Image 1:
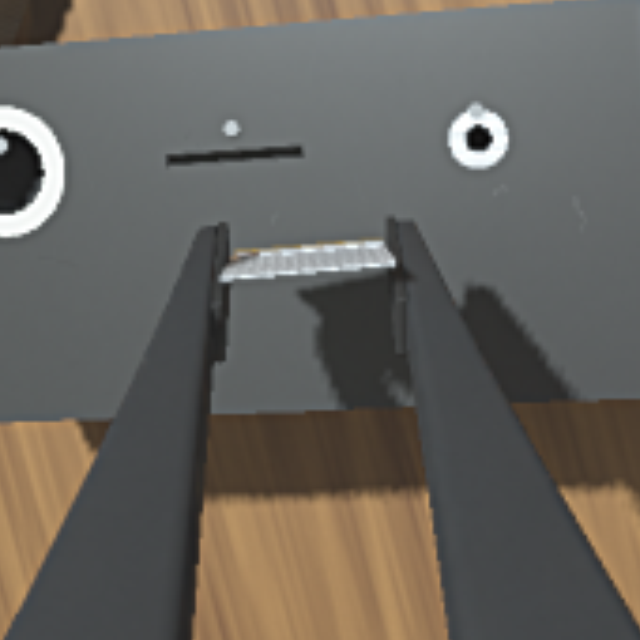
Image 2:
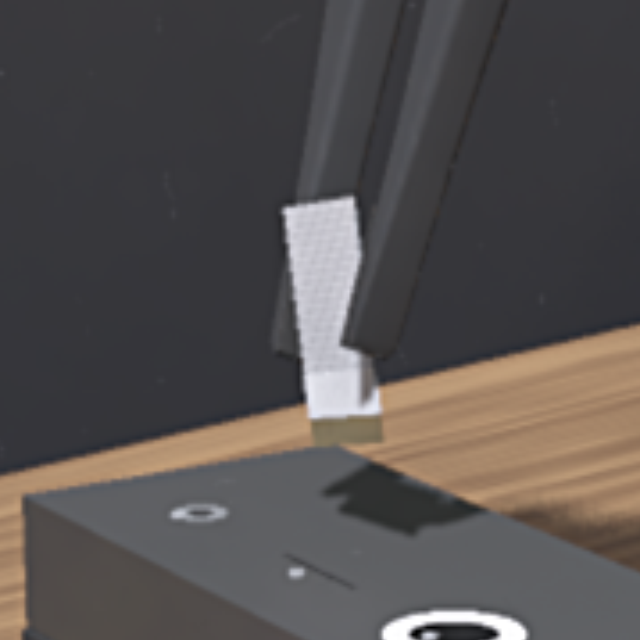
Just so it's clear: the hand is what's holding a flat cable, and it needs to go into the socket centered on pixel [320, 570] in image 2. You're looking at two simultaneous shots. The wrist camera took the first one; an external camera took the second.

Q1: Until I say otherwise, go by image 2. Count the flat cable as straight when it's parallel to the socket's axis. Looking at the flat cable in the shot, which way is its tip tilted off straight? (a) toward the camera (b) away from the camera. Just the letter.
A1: a
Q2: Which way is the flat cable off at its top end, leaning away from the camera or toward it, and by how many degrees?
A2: Away from the camera, 13°
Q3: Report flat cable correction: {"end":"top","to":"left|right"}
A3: {"end":"top","to":"right"}
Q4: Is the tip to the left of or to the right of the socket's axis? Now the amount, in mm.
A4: 3.9 mm right
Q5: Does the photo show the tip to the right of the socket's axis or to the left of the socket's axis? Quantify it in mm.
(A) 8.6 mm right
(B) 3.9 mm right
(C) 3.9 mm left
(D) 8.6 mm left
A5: B
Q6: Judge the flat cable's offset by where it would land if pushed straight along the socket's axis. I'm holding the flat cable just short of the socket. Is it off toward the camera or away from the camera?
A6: It's off away from the camera.
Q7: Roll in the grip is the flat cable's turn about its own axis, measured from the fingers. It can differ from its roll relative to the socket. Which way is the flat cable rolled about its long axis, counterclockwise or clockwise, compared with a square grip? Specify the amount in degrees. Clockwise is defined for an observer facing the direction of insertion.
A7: 3 deg counterclockwise
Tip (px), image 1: (307, 246)
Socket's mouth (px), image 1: (234, 155)
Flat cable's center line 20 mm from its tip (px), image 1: (308, 260)
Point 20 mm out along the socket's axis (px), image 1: (186, 159)
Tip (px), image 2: (348, 444)
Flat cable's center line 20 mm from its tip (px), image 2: (330, 297)
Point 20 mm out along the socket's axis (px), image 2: (319, 424)
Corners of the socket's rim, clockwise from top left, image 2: (282, 554), (289, 553), (360, 587), (353, 588)
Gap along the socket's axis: 12.6 mm
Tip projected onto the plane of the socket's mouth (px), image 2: (349, 534)
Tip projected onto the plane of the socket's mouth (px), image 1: (331, 239)
